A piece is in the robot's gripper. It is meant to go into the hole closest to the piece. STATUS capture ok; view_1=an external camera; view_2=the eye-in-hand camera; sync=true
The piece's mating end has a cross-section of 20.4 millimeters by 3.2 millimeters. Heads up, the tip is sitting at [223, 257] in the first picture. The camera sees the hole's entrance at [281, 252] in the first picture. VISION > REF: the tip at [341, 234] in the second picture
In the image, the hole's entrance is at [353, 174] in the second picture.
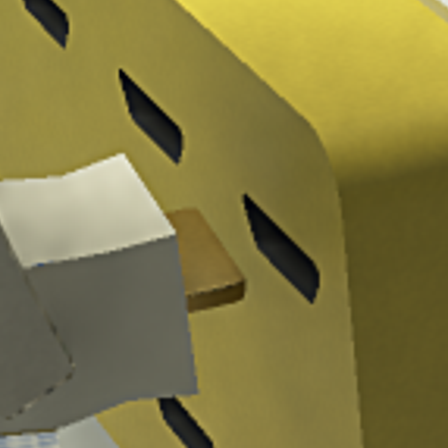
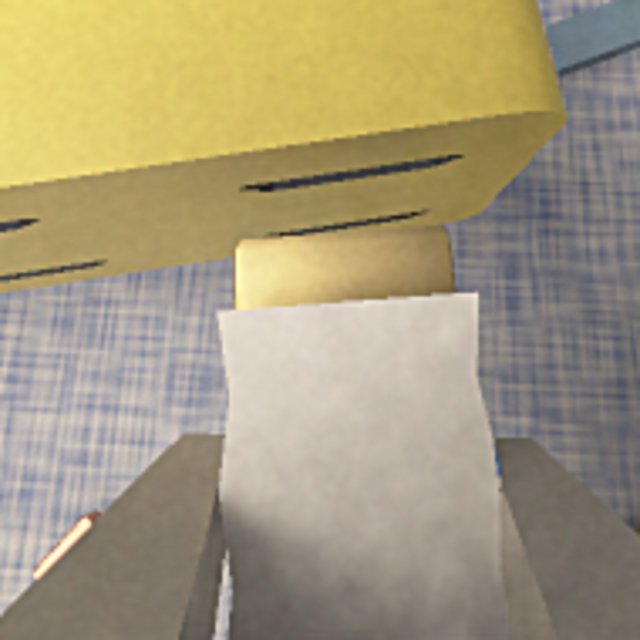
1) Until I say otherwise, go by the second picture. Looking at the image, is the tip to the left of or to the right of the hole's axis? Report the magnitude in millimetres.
Left, 2.0 mm
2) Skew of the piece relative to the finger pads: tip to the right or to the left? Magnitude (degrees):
Left, 5°
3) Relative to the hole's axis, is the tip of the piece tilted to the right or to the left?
Right
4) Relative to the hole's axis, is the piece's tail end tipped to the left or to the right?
Left
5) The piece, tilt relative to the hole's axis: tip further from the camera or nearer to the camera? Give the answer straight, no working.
Nearer
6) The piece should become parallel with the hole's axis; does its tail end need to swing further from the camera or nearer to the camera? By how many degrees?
Nearer, 2°
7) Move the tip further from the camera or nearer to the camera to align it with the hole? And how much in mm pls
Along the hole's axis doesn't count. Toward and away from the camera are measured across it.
Further, 0.1 mm
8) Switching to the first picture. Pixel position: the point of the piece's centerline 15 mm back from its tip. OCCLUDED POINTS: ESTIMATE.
[67, 292]
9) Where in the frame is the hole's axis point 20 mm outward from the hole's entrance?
[78, 299]
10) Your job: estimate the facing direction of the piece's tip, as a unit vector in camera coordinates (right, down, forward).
[0.91, -0.18, 0.36]
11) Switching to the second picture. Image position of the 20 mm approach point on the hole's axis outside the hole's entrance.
[387, 409]
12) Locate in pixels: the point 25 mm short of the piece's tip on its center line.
[362, 557]
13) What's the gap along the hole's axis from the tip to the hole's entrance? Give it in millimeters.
5.2 mm
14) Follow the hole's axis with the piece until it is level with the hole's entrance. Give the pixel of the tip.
[333, 177]
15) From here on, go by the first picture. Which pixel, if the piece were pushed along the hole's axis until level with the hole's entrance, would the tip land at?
[275, 245]
